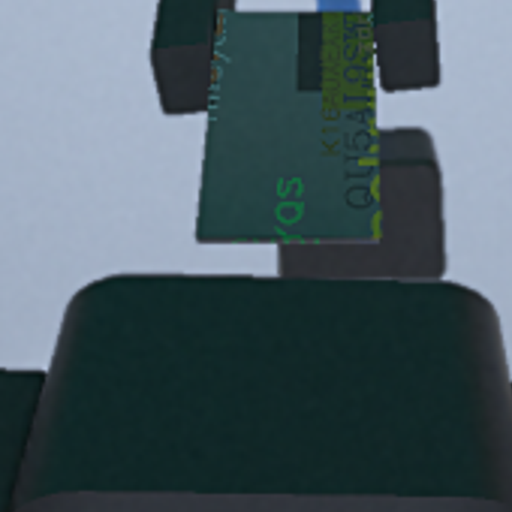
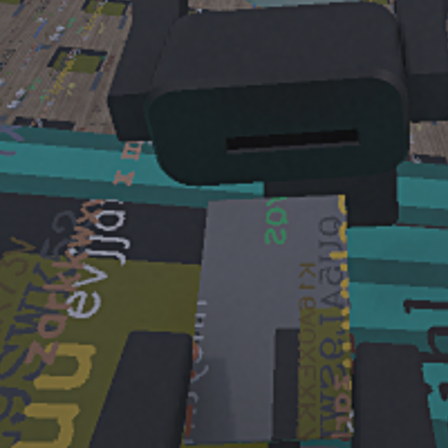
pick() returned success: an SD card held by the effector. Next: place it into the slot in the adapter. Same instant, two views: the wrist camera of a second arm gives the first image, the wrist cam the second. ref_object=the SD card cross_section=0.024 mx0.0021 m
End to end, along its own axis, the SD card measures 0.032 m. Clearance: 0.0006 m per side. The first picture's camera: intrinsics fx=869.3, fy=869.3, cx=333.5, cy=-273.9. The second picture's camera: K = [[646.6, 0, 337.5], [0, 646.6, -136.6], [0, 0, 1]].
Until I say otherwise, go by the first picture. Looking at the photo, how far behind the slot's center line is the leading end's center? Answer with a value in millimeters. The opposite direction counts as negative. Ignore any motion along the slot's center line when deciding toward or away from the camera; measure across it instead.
-1.6
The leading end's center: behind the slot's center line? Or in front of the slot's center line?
in front
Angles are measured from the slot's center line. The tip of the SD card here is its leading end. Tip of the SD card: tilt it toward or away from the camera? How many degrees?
Toward, 21°
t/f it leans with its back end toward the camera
true
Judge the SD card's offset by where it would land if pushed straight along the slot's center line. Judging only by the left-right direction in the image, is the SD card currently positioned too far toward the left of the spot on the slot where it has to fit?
Yes
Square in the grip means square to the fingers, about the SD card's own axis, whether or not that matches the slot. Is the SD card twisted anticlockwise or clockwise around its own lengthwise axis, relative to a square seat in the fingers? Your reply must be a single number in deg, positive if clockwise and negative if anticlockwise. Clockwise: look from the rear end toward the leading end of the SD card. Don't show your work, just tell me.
-7
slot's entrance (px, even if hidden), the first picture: (301, 337)
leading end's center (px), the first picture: (288, 241)
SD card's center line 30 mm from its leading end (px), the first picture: (295, 25)
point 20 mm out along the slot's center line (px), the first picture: (305, 191)
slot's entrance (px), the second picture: (291, 141)
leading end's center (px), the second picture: (277, 199)
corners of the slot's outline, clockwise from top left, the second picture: (225, 139), (356, 130), (357, 143), (227, 152)
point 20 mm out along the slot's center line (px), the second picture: (284, 239)
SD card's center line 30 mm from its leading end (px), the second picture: (269, 423)
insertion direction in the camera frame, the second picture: [-0.01, -0.41, 0.91]
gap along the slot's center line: 11.2 mm
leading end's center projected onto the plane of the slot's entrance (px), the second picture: (281, 148)
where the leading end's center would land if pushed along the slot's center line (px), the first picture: (284, 328)
